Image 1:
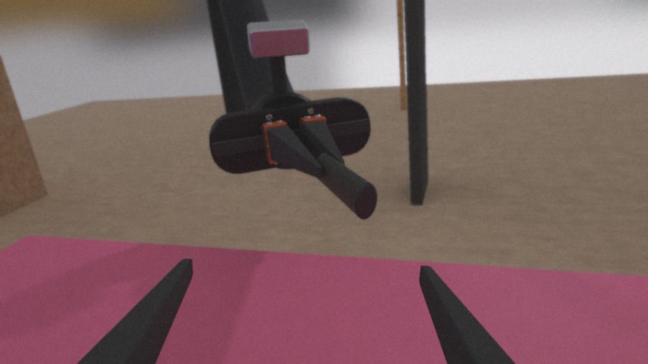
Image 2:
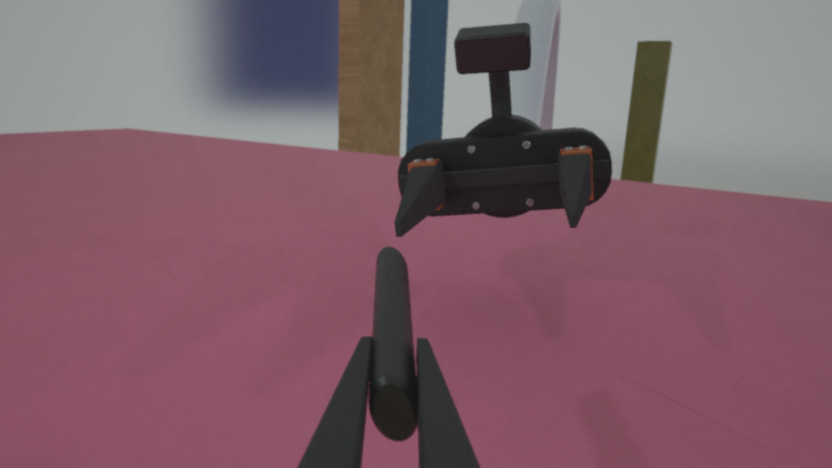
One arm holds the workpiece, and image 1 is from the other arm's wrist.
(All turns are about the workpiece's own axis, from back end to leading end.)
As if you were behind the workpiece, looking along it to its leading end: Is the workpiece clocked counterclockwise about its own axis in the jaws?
Yes
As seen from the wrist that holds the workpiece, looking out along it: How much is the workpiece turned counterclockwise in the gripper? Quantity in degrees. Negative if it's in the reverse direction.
14
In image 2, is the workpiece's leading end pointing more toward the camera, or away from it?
Away
